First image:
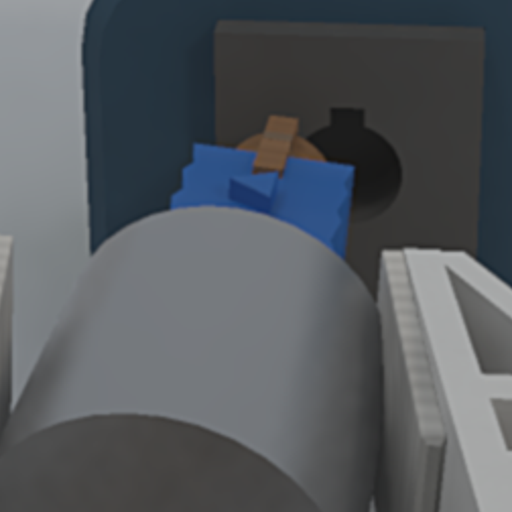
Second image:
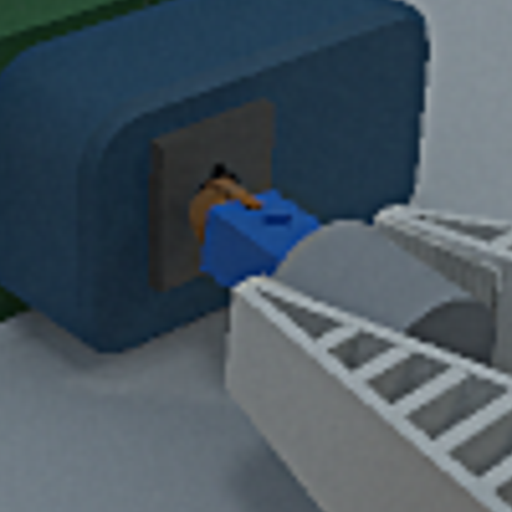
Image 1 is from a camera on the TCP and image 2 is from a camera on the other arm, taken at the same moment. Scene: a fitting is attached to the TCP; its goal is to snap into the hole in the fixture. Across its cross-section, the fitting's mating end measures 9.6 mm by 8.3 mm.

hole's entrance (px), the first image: [346, 174]
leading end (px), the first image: [282, 168]
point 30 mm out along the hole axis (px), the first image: [323, 381]
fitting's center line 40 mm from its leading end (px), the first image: [179, 496]
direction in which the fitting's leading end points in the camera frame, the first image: [0.19, -0.36, 0.91]
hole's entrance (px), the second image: [217, 199]
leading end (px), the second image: [206, 207]
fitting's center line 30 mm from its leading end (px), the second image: [345, 308]
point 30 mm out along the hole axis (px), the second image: [365, 285]
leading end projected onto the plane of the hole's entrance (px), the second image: [192, 198]
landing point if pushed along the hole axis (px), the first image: [286, 150]
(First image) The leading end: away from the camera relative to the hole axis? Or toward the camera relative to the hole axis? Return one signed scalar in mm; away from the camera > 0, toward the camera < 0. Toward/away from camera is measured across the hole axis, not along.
-1.2
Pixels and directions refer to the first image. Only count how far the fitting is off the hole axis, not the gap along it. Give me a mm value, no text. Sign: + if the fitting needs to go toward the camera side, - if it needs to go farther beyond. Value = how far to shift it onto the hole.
-1.2
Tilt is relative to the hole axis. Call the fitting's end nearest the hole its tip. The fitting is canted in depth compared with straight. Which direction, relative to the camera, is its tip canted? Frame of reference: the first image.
Toward the camera
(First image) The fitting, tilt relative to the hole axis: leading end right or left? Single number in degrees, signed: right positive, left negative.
3
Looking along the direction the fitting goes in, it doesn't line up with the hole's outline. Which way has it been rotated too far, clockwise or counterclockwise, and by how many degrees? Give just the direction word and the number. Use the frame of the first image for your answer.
clockwise 5
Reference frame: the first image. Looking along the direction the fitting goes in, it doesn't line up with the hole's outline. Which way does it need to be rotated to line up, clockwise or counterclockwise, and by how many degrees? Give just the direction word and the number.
counterclockwise 5
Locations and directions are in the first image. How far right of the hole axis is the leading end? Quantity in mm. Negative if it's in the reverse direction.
-5.1
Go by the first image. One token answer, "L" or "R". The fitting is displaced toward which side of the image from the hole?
L
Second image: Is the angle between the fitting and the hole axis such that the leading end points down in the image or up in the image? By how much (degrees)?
up, 4 degrees
